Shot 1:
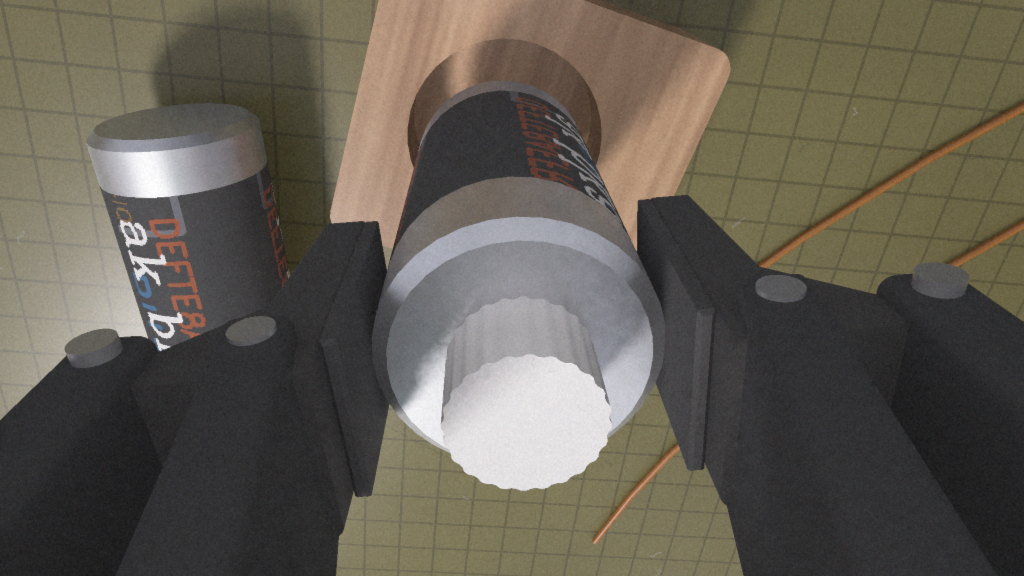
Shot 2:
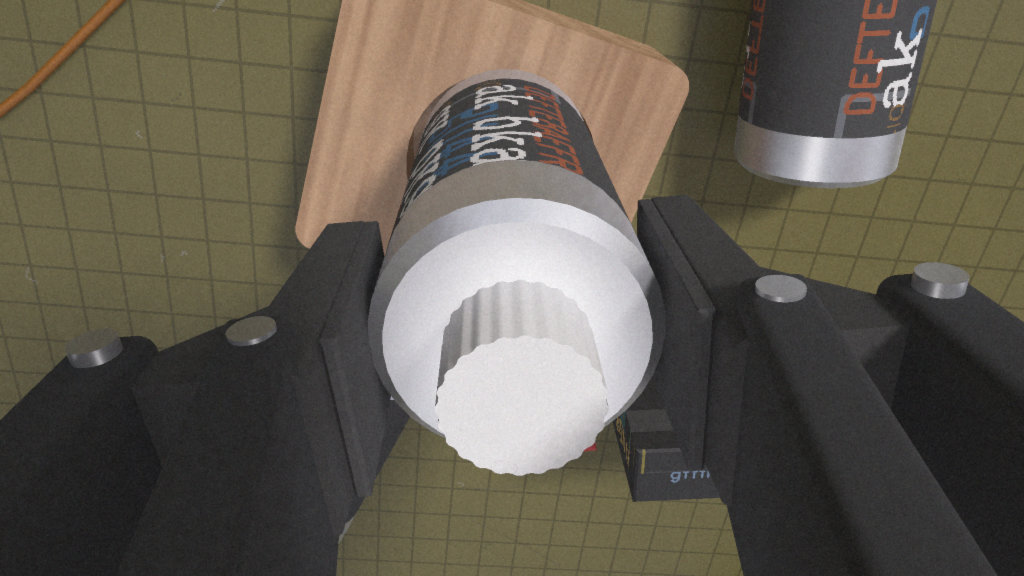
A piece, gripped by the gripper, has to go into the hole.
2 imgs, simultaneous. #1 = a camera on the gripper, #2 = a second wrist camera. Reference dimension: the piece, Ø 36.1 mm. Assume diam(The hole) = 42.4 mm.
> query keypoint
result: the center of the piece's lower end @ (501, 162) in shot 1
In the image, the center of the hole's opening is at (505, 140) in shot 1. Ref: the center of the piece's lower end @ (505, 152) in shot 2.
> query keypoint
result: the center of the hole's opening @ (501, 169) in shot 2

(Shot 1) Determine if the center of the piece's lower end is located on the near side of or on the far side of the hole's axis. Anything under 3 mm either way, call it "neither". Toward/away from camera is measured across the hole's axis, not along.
far side
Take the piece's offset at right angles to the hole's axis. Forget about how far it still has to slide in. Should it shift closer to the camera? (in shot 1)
Yes
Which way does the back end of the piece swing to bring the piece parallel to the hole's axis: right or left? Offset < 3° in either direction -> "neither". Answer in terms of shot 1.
neither
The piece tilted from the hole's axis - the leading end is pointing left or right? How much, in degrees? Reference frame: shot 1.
0°
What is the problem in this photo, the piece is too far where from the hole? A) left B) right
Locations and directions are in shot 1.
A
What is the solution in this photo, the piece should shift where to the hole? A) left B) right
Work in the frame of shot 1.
B
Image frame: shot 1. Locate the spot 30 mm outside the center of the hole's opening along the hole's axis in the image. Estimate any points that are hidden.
(509, 187)
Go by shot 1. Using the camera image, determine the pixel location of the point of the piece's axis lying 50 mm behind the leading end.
(511, 261)
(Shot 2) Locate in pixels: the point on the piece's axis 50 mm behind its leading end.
(511, 248)
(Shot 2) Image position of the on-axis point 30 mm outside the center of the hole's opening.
(505, 221)
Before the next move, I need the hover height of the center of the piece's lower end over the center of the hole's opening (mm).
2 mm
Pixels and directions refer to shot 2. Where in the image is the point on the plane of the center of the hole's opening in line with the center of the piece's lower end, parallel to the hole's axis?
(505, 150)
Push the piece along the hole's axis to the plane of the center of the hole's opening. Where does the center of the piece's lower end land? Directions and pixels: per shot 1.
(501, 160)
